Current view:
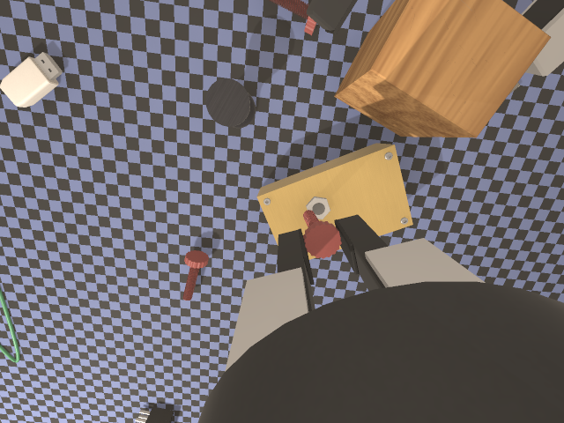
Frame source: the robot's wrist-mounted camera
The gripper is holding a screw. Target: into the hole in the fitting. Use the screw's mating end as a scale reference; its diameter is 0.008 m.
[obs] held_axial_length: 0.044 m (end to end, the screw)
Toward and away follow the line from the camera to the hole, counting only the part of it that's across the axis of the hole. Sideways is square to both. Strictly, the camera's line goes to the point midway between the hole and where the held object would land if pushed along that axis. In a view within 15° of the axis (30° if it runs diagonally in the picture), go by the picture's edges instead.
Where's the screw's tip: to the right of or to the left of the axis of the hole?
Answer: Left

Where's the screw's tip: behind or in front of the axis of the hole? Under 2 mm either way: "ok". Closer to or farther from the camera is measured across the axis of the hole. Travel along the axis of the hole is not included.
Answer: ok

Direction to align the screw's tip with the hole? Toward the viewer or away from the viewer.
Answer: Toward

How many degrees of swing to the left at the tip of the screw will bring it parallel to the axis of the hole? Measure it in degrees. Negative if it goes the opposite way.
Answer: -3

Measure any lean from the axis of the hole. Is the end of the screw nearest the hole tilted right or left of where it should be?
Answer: left
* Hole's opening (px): (318, 208)
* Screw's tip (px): (308, 215)
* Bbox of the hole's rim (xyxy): [312, 202, 324, 214]
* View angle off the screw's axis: 20 deg
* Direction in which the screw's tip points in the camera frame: [-0.06, -0.29, 0.95]
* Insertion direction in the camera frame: [0.00, -0.31, 0.95]
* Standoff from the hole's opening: 0.4 mm
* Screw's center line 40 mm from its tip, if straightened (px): (316, 239)
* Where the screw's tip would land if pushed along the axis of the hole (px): (308, 214)
